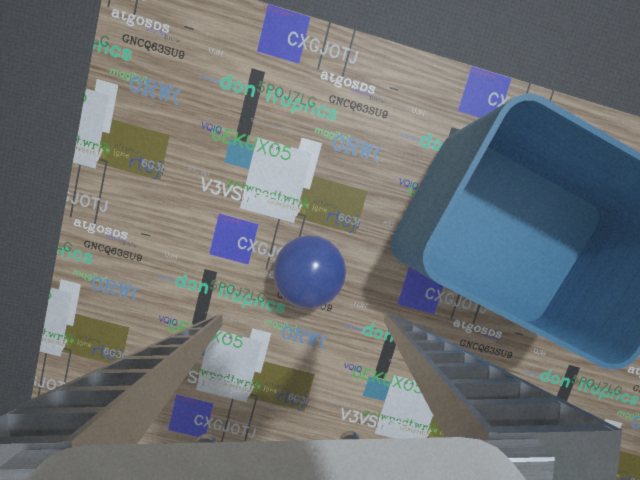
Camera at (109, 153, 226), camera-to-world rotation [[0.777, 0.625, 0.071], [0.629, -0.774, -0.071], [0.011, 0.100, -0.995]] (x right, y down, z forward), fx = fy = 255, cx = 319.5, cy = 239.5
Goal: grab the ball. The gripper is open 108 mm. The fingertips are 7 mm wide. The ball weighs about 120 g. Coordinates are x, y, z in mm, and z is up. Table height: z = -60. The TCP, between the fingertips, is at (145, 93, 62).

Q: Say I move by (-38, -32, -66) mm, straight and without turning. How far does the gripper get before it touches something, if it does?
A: About 67 mm
